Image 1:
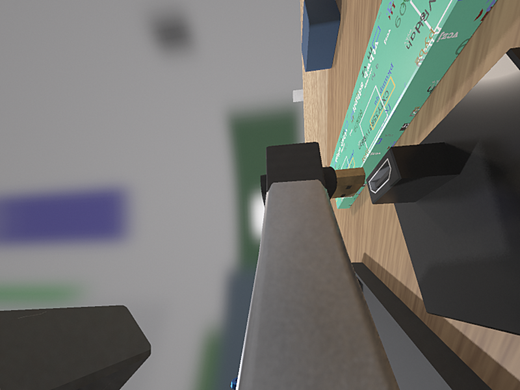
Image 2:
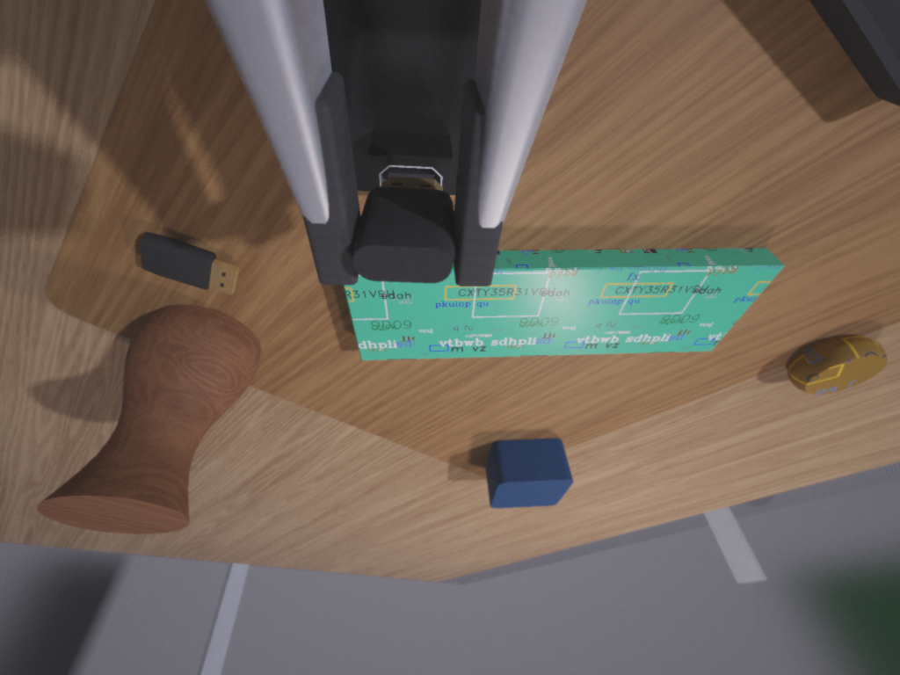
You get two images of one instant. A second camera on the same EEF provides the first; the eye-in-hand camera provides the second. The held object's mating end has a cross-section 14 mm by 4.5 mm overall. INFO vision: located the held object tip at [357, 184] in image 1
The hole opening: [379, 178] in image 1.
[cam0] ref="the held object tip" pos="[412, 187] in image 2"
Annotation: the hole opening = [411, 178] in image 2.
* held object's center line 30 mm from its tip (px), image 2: [403, 261]
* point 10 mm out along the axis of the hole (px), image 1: [347, 181]
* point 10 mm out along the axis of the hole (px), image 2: [410, 198]
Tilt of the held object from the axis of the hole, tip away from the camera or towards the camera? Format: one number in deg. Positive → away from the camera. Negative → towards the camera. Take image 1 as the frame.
3
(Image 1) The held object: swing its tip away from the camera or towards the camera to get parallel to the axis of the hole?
towards
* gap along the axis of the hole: 7.0 mm
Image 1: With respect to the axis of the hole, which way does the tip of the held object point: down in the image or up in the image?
up
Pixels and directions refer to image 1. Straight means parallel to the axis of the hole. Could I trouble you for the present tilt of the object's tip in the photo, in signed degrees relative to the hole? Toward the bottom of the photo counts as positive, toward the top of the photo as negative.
-2°
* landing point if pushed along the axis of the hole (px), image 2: [412, 173]
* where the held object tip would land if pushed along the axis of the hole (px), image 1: [380, 182]
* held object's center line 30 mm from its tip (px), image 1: [266, 192]
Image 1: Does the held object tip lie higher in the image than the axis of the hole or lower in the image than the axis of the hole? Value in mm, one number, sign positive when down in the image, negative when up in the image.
1.3
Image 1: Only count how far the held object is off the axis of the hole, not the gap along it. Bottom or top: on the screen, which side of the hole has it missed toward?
bottom
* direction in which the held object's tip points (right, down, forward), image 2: [-0.02, -0.71, 0.70]
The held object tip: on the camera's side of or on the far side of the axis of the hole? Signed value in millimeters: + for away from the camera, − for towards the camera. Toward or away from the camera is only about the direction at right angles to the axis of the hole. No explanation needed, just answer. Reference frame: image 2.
-1.2
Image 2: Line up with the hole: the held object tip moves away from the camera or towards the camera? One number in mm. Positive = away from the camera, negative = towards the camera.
1.2
